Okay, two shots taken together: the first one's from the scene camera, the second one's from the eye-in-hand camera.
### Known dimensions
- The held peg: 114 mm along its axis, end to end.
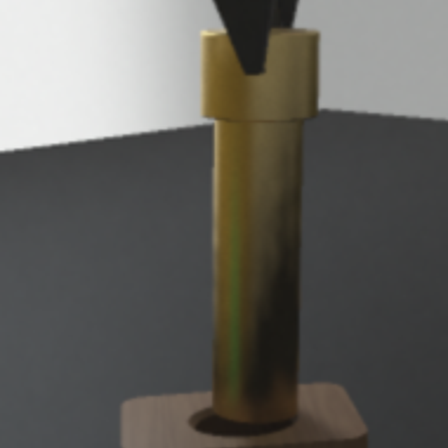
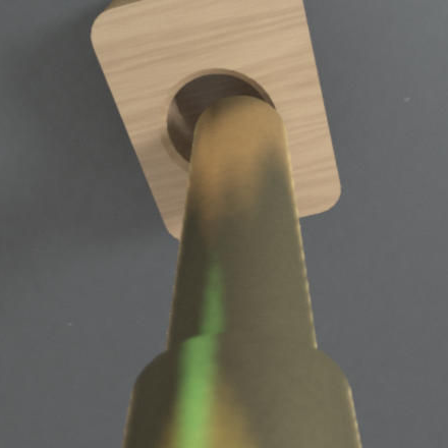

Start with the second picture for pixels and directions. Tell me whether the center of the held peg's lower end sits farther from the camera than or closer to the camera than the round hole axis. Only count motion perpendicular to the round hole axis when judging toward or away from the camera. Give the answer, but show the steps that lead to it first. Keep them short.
The second picture: leading end at [240, 139], round hole at [219, 128]
The first picture: leading end at [255, 408], round hole at [242, 418]
Let g be the gap along the axis, d the offset away from the second picture's camera, and s the offset to the right in the second picture
s ≈ 6.1 mm
In the second picture it looks 2.4 mm out along the axis: 0.37 g + 0.93 d - 0.05 s = 2.4
In the first picture it looks 2.8 mm out along the axis: 0.95 g - 0.08 d + 0.31 s = 2.8
Solving: g = 1.2 mm, d = 2.4 mm
Answer: farther
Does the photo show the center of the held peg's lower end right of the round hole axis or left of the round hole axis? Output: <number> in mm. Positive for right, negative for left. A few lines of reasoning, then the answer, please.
Leading end at [240, 139], round hole at [219, 128]
Gap along the axis ≈ 1.2 mm
Pushed straight in, it lands at [240, 137]
Its miss has a component of 22.0 px right
Scale that way ≈ 3.62 px/mm
Offset = 22.0 / 3.62 = 6.1 mm
Answer: 6.1
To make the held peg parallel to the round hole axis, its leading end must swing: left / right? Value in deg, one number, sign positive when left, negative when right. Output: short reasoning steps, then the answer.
Leading end at [240, 139]
50 mm back along its center line: [241, 250]
If it were straight, that would be at [241, 234]
The difference has a component of 1.1 px right
At about 4.82 px/mm, that's 1.1 / 4.82 = 0.2 mm
Its back end leans asin(0.2 / 50) = 0° that way
Answer: 0
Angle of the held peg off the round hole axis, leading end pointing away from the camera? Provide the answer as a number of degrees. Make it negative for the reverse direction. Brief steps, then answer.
If it were straight, the held peg would be seen about 23° from end-on
It's seen about 27° from end-on
Its back end leans 27 - 23 = 4° farther from the camera, so its leading end points closer to the camera
Answer: -4
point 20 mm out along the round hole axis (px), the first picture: [238, 354]
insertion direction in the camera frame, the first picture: [0.09, 0.98, 0.16]
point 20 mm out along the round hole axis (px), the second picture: [216, 158]
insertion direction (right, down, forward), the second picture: [-0.05, -0.53, 0.85]
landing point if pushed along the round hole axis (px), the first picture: [255, 412]
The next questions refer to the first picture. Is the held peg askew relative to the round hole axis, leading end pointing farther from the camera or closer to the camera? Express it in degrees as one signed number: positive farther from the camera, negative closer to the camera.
1
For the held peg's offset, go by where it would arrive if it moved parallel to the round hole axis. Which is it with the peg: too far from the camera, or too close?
Too far from the camera, 5.3 mm.
